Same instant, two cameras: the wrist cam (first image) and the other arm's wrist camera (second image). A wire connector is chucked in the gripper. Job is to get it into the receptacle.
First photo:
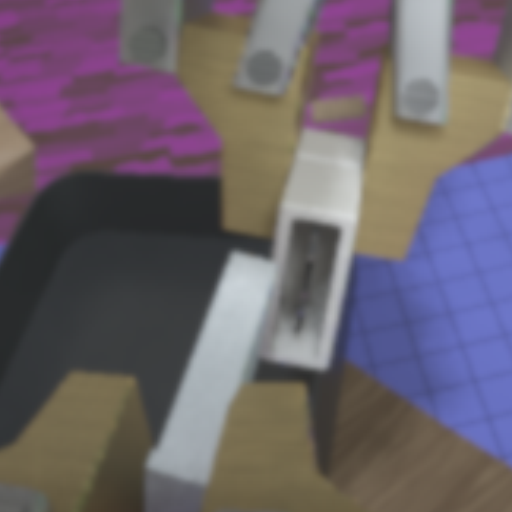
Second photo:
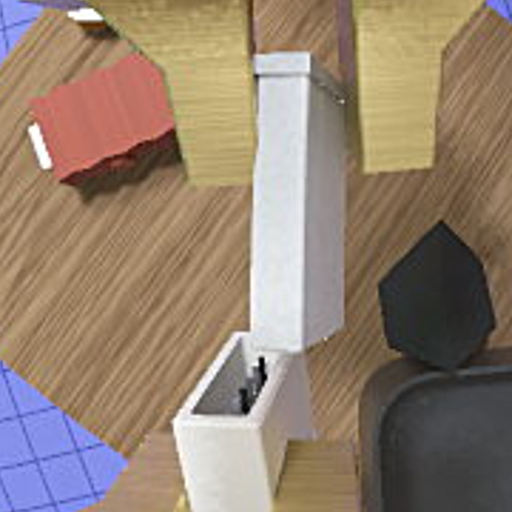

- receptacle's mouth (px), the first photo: [304, 293]
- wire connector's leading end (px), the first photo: [245, 309]
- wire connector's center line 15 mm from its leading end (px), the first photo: [212, 407]
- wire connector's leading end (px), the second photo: [301, 338]
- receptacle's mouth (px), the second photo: [244, 371]
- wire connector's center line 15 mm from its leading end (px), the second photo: [303, 205]
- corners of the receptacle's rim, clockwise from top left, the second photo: [241, 335], [289, 335], [247, 417], [188, 414]
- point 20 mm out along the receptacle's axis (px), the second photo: [222, 199]
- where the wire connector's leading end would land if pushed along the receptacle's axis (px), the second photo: [304, 365]
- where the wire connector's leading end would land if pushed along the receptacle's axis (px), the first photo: [250, 294]
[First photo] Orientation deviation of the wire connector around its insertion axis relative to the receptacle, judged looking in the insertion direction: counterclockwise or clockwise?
clockwise
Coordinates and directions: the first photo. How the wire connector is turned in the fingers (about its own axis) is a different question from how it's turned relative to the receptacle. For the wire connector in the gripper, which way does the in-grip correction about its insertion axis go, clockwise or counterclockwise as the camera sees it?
counterclockwise
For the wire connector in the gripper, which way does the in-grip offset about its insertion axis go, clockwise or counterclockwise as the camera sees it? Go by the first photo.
clockwise
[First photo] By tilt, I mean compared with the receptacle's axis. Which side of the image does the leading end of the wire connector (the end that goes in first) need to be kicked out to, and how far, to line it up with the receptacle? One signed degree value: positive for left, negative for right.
3°
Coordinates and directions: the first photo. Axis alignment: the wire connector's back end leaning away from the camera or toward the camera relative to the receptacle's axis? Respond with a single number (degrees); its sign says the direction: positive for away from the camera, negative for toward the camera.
15
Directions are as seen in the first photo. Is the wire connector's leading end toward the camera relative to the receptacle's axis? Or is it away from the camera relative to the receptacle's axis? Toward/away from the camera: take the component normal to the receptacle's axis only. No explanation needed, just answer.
away
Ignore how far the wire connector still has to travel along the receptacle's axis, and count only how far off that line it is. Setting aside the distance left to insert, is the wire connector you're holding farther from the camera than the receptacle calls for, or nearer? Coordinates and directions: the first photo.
Farther
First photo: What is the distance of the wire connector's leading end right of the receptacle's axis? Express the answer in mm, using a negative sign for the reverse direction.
-6.6
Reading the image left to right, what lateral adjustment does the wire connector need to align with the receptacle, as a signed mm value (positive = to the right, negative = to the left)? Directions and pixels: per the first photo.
+6.6 mm
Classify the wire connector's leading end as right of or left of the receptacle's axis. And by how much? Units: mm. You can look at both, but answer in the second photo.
6.9 mm right
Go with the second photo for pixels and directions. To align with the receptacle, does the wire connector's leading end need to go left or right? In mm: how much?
6.9 mm left
